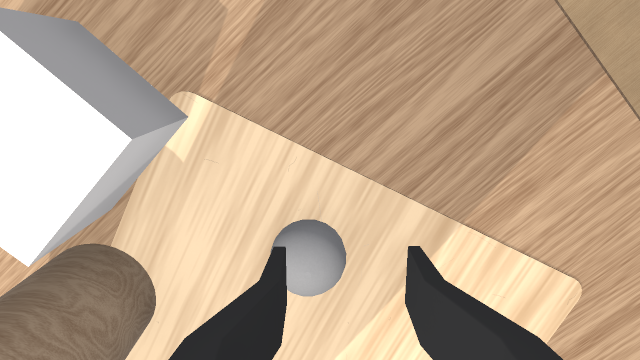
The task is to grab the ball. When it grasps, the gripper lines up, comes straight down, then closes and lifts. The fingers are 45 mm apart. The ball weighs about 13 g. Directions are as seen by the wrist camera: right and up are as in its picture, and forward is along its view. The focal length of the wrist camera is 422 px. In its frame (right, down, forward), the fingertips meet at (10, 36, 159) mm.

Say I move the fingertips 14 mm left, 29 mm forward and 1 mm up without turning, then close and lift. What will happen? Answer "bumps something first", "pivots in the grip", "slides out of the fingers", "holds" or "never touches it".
holds

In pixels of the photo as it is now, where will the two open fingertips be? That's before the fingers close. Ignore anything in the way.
(259, 259) and (360, 258)

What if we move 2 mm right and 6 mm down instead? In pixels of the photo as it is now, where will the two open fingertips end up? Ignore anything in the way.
(291, 292) and (411, 291)

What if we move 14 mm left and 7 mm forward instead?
(253, 271) and (367, 271)

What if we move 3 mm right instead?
(294, 275) and (413, 275)
